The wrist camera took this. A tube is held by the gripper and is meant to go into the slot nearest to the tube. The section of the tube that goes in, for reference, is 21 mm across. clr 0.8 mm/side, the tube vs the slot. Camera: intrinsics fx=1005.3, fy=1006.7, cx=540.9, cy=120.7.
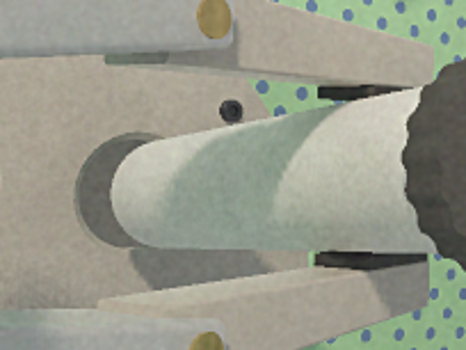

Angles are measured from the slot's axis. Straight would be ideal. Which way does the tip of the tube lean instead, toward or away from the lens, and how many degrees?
Away from the lens, 6°

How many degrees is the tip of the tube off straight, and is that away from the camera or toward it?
6°, away from the camera

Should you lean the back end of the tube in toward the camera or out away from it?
away

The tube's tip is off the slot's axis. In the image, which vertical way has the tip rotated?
Down

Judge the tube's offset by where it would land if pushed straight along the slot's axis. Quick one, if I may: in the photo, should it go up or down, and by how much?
Down, 0.8 mm
